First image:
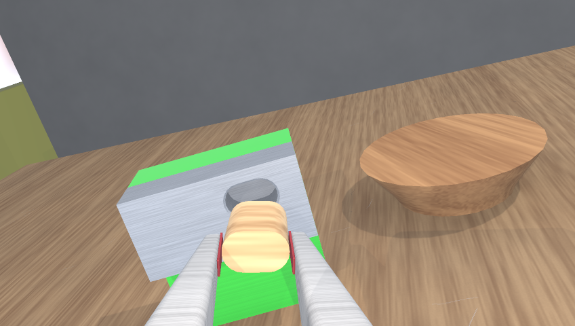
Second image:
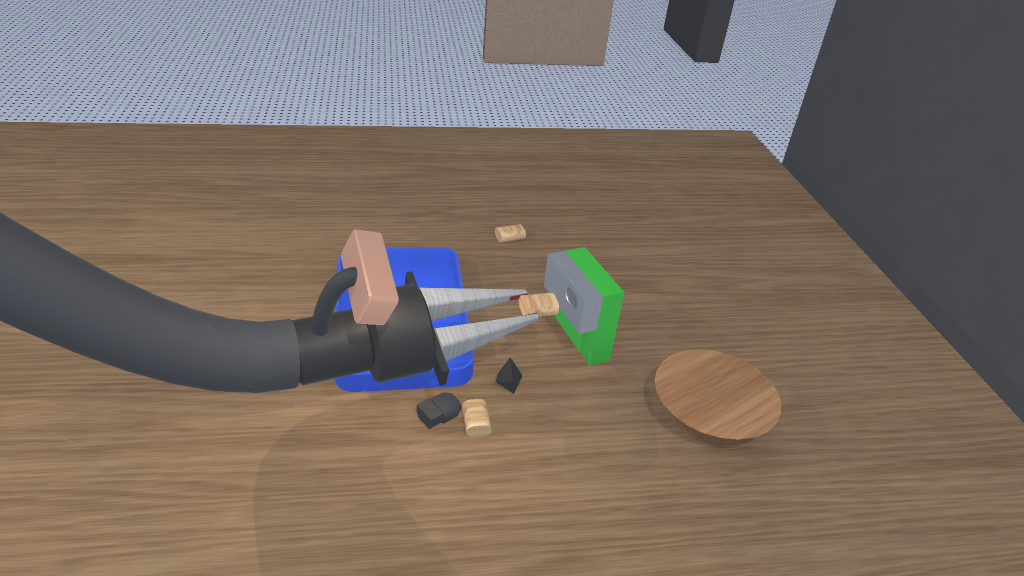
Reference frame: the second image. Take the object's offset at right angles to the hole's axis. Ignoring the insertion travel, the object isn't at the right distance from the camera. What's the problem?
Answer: It's too close to the camera.
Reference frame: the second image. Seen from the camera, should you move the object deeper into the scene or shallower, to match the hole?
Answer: Deeper
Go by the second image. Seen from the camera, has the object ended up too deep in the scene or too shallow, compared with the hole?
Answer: Too shallow
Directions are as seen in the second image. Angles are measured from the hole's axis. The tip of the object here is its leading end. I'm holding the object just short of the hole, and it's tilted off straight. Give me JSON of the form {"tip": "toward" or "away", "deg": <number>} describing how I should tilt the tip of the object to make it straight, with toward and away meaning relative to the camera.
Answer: {"tip": "toward", "deg": 5}
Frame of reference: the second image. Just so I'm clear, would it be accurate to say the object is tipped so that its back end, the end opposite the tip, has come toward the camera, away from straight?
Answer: Yes
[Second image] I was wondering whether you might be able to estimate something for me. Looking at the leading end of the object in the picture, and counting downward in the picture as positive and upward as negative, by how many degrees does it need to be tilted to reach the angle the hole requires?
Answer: -6°
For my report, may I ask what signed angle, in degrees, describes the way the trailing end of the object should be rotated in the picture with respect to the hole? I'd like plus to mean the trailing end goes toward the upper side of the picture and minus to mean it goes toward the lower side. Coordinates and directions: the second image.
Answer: -6°
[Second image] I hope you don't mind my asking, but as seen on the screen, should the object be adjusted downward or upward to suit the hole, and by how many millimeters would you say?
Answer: Upward, 2 mm
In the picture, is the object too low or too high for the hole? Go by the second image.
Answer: It's too low in the picture.
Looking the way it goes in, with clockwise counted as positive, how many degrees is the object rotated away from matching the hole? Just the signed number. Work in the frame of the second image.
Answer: +16
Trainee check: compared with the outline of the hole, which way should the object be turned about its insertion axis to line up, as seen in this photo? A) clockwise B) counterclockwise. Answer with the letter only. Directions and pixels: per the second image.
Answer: B
